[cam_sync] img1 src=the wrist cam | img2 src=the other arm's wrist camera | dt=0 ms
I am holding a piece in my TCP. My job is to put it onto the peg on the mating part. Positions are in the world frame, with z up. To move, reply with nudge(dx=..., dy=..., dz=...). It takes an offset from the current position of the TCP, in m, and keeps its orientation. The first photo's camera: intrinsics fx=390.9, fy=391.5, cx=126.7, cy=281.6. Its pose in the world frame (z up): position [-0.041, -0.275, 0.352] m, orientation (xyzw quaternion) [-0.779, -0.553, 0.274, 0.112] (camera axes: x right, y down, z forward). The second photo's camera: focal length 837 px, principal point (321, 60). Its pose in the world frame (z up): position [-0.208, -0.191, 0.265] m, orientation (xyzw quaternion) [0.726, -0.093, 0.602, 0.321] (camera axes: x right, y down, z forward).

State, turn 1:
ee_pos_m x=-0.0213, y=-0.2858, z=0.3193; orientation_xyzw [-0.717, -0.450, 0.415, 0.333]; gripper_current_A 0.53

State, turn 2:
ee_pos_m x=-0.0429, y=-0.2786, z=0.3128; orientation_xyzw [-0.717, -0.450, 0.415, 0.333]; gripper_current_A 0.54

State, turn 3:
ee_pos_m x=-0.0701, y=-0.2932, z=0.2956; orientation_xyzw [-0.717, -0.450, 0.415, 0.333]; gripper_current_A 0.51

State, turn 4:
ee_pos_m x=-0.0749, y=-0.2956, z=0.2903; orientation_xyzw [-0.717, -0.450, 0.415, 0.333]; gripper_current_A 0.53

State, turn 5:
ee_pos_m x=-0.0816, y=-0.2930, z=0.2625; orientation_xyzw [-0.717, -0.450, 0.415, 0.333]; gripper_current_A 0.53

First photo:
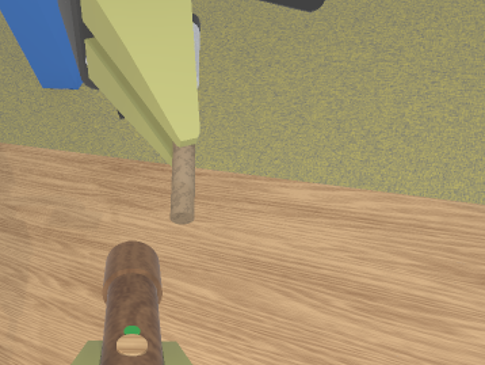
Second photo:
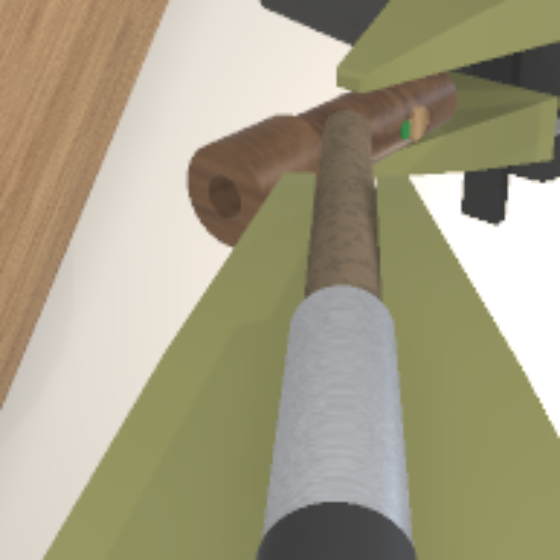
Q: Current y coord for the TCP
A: -0.2930 m
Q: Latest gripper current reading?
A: 0.53 A
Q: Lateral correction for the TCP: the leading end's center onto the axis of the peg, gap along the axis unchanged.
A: nudge(dx=0.0084, dy=0.0170, dz=0.0137)
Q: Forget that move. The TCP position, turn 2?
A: x=-0.0429, y=-0.2786, z=0.3128
